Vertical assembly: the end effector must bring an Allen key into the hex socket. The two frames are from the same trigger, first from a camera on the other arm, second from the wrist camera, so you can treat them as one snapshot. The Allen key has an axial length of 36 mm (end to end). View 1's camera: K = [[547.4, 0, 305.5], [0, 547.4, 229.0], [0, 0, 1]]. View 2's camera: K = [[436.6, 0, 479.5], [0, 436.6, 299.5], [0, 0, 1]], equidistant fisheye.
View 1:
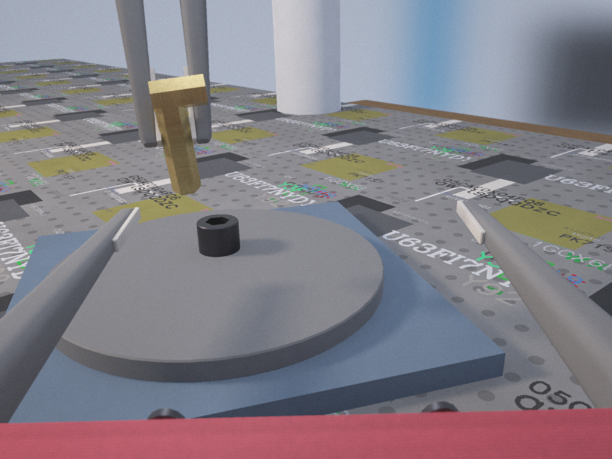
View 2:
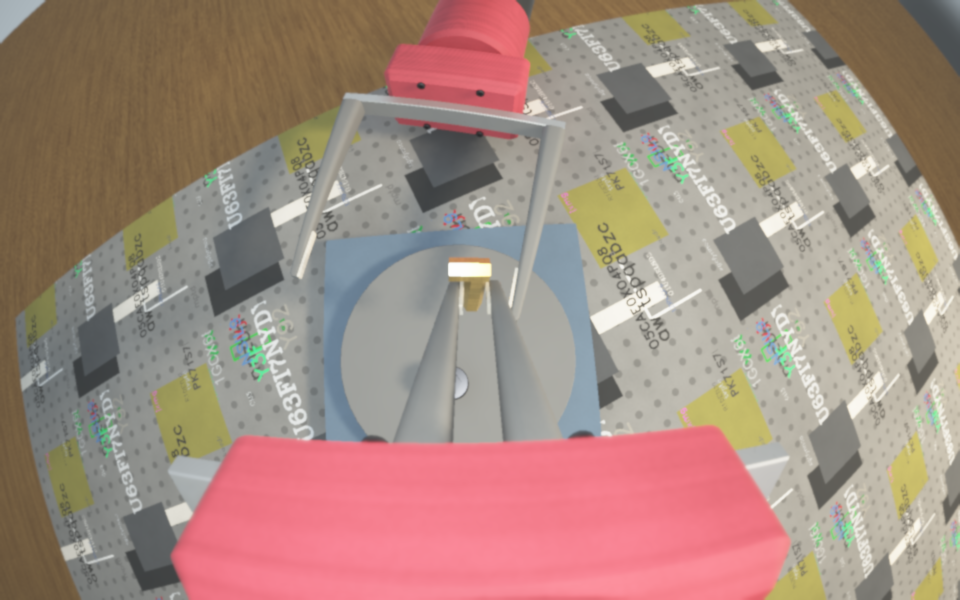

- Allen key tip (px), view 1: [187, 189]
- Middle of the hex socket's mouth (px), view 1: [217, 220]
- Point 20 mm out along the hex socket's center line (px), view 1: [213, 172]
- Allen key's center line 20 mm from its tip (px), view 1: [175, 132]
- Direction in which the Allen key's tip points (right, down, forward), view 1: [0.07, 0.84, 0.54]
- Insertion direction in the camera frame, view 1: [0.02, 0.93, 0.37]
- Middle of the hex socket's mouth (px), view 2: [451, 382]
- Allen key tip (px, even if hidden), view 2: [471, 303]
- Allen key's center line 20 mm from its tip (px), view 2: [474, 283]
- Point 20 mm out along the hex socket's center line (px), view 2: [448, 379]
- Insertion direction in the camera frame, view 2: [-0.01, 0.25, 0.97]
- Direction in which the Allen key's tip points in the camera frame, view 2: [-0.09, 0.42, 0.90]
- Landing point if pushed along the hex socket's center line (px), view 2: [471, 315]
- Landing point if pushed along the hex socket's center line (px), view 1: [194, 257]
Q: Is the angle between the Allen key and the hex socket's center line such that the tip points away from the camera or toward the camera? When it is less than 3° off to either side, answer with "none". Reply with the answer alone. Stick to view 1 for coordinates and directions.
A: Away
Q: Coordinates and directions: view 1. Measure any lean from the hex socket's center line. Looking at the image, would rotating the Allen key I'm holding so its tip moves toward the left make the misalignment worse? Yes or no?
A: No
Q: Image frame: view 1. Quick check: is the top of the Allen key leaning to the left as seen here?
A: Yes.
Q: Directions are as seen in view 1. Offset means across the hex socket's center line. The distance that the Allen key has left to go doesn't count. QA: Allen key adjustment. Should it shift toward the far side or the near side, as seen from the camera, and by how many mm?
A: Far side, 34.3 mm
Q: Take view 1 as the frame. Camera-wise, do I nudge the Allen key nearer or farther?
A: farther
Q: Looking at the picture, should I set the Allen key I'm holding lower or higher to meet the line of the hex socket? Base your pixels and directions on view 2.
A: lower
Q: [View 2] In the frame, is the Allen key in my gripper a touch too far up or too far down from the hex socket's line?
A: up
